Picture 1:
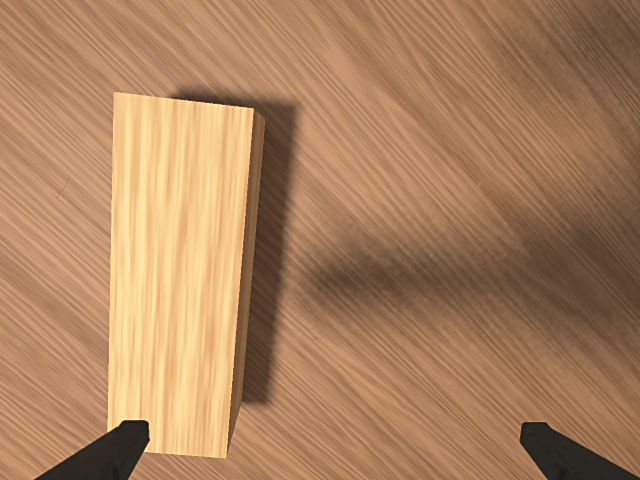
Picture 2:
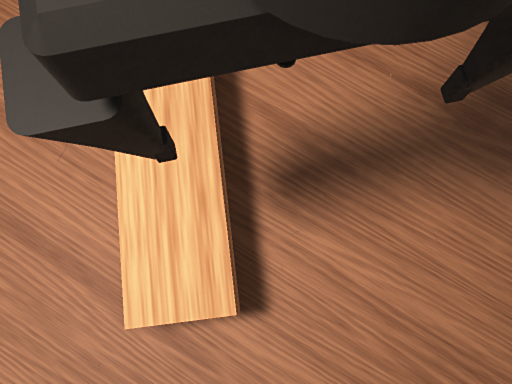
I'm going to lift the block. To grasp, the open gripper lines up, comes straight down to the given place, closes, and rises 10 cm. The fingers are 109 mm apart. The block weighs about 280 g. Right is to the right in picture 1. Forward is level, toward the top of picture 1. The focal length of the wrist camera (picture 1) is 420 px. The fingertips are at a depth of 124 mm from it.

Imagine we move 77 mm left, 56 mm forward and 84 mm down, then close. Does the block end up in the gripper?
Yes.

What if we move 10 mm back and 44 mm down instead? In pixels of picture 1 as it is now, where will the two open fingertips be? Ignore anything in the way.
[192, 382] and [464, 384]

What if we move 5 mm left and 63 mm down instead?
[192, 339] and [439, 341]

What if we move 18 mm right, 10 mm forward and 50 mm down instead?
[238, 329] and [505, 332]

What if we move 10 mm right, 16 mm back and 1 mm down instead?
[188, 475] and [545, 475]

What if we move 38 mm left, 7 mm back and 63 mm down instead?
[116, 355] and [364, 357]
